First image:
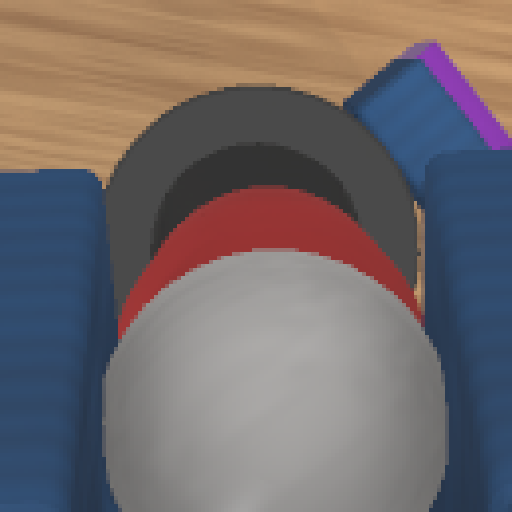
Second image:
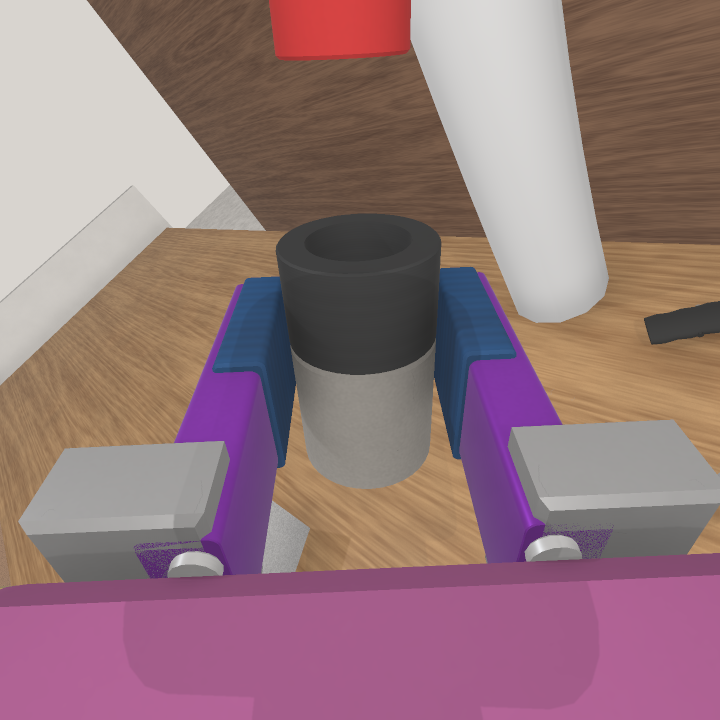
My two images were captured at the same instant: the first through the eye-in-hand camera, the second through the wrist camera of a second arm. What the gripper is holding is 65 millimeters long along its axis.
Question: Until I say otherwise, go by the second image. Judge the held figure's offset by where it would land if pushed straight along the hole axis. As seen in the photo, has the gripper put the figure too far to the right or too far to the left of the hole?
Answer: It has put it too far to the left.
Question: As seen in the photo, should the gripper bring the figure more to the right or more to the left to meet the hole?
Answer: It should bring it more to the right.
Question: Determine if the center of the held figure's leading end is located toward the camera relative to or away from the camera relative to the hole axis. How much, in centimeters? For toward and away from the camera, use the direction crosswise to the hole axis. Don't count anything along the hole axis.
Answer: toward, 0.3 cm
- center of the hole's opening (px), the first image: (257, 251)
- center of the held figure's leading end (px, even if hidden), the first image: (268, 312)
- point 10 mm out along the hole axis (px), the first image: (257, 260)
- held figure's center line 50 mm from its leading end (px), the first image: (274, 407)
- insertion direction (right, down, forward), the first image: [-0.01, -0.21, 0.98]
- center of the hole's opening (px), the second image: (358, 239)
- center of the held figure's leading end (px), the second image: (343, 56)
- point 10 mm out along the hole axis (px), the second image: (355, 185)
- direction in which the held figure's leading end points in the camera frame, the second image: [0.04, 0.82, 0.57]
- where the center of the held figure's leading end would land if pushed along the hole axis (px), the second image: (353, 244)
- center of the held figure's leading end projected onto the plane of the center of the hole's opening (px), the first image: (267, 278)
